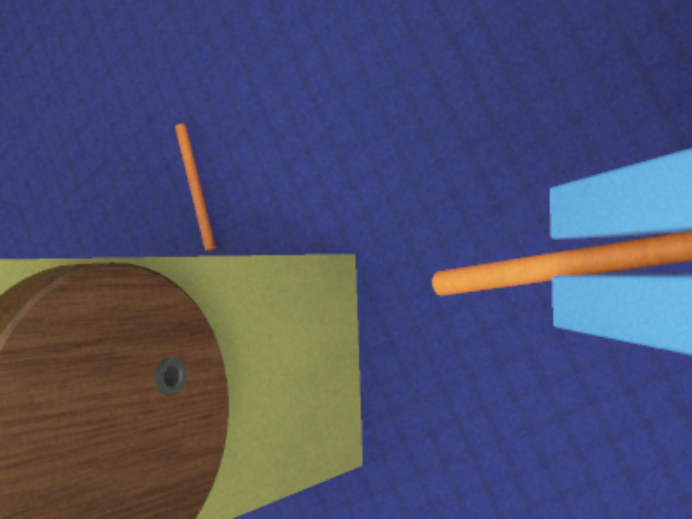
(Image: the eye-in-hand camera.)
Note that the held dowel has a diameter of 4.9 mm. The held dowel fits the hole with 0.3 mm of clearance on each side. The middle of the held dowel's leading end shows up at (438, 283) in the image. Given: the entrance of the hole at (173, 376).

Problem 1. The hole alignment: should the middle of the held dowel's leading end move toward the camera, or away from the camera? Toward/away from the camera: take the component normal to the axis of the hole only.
away
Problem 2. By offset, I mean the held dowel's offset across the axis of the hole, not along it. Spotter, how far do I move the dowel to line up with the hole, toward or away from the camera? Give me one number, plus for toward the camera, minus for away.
-7.2 mm
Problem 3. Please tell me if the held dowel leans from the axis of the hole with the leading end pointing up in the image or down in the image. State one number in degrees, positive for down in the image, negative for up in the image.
+6
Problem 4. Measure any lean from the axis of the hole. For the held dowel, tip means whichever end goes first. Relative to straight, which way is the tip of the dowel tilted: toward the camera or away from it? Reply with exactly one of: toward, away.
away
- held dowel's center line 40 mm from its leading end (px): (633, 254)
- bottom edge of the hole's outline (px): (172, 386)
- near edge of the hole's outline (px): (165, 376)
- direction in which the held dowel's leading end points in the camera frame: [-0.72, 0.12, 0.69]
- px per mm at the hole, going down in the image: 3.8
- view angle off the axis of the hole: 44°
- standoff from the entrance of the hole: 82.3 mm
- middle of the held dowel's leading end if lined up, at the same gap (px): (452, 396)
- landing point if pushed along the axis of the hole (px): (156, 288)
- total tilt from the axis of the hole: 10°
